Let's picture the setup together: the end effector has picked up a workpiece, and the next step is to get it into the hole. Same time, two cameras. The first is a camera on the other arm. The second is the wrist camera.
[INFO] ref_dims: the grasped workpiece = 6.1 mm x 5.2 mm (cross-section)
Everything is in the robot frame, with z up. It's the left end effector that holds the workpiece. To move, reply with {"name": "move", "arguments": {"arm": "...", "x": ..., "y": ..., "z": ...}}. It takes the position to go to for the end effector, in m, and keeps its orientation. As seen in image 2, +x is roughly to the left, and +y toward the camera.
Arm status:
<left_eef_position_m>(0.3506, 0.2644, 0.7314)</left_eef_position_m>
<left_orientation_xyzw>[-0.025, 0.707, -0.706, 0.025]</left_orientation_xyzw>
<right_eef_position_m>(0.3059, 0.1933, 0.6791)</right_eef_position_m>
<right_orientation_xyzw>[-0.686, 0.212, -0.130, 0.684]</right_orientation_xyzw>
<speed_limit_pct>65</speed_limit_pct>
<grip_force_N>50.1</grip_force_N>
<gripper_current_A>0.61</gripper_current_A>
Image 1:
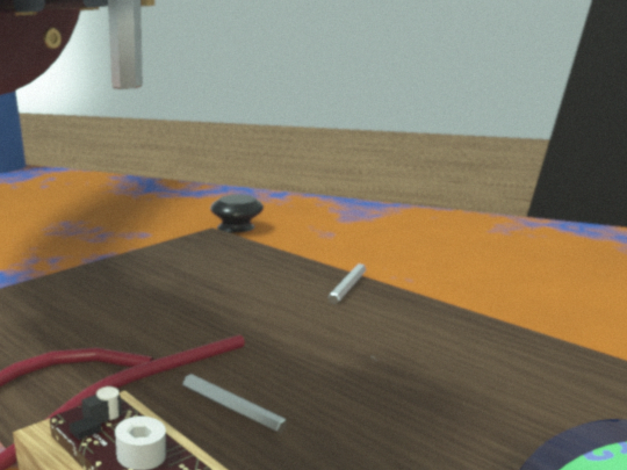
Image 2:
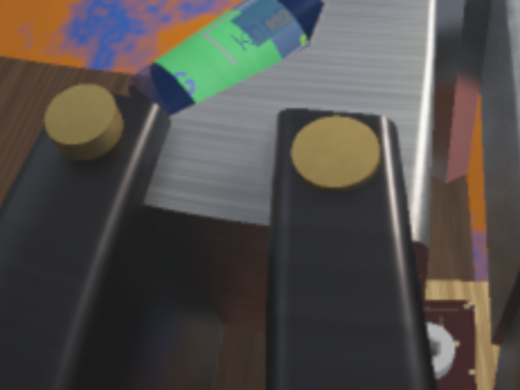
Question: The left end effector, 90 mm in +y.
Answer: {"name": "move", "arguments": {"arm": "left", "x": 0.3506, "y": 0.3544, "z": 0.7314}}

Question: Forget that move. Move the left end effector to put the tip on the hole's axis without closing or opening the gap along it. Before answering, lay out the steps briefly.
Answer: Now at (0.3506, 0.2644, 0.7314)
Move by (0.0001, 0.0000, 0.0000)
x: 0.3506 + 0.0001 = 0.3507
y: 0.2644 + 0.0000 = 0.2644
z: 0.7314 + 0.0000 = 0.7314
Final answer: {"name": "move", "arguments": {"arm": "left", "x": 0.3507, "y": 0.2644, "z": 0.7314}}
